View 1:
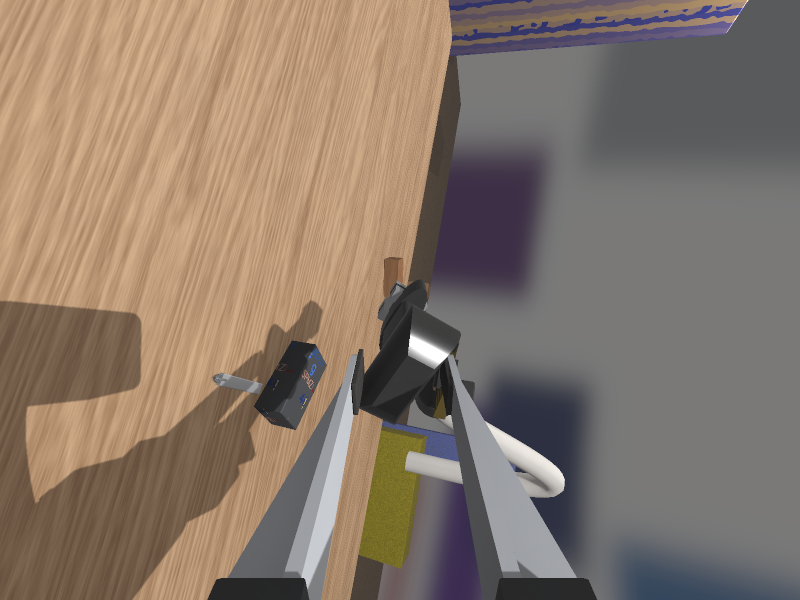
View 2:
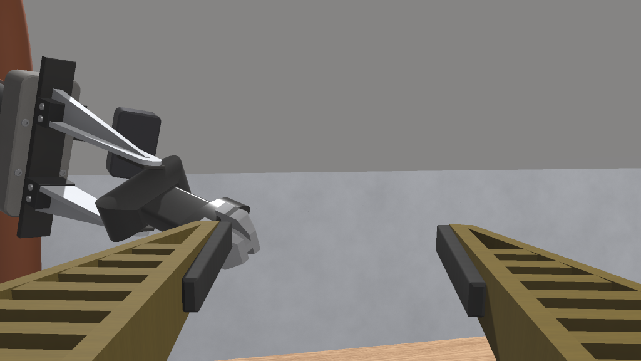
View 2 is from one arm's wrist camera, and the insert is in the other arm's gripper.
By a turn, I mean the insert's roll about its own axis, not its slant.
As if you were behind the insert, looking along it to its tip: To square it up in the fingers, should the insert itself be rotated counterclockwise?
Yes
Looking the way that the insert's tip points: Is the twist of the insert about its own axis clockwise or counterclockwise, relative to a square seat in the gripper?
Clockwise
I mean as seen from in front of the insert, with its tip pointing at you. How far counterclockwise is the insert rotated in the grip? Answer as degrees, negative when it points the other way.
+31.5
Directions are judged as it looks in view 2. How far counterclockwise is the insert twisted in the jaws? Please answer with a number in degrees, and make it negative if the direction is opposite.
+31.5
